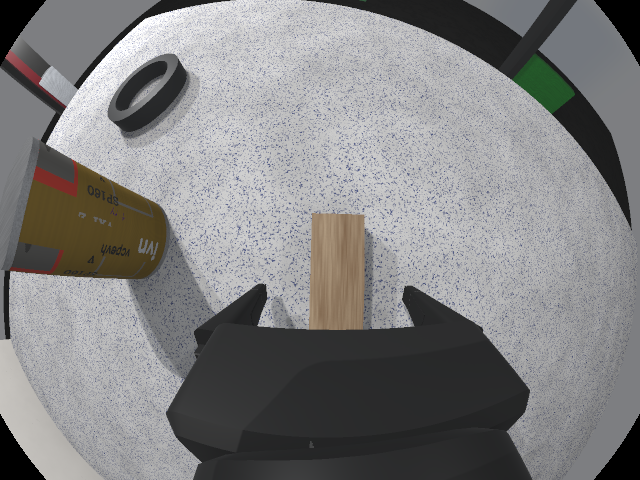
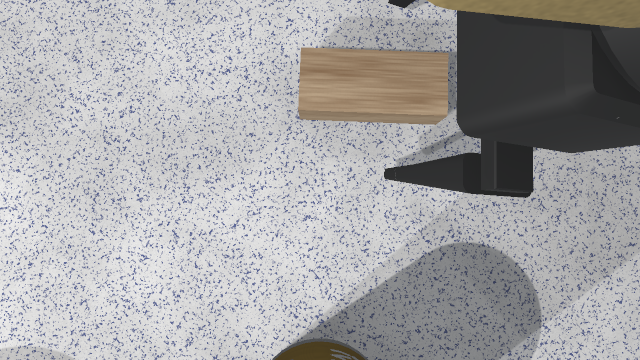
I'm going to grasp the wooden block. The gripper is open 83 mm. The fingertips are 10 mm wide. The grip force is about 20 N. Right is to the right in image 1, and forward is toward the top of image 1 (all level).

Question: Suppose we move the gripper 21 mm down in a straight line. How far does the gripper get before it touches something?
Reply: About 12 mm
